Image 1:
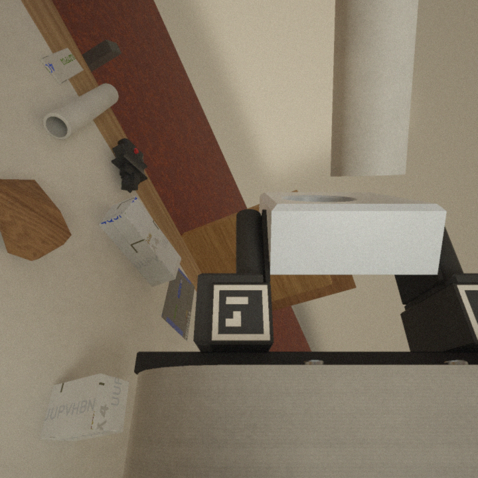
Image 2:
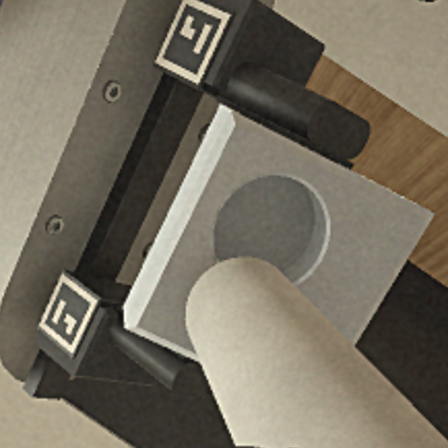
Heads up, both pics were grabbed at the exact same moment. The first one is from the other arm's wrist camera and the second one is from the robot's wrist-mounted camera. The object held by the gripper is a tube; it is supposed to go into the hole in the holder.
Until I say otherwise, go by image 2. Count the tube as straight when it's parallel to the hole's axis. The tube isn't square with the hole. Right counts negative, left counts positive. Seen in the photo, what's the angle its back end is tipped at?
-2°
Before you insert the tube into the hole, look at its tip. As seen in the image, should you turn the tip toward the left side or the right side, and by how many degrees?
The right side, 2 degrees
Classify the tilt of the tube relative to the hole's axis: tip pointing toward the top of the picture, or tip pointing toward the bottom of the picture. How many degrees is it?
Down, 1°
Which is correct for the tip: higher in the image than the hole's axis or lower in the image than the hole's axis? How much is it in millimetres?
Lower, 15 mm
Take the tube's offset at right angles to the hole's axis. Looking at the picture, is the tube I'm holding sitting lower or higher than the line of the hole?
lower
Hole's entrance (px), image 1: [318, 198]
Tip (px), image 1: [366, 175]
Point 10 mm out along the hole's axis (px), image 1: [319, 169]
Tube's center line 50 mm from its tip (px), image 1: [374, 13]
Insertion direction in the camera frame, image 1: [0.00, 0.98, 0.21]
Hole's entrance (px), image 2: [270, 235]
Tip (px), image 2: [240, 312]
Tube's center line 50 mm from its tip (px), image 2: [286, 383]
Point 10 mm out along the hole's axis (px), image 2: [277, 244]
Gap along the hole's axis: 8 mm
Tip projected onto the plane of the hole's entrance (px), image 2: [235, 303]
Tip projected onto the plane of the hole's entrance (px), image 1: [364, 198]
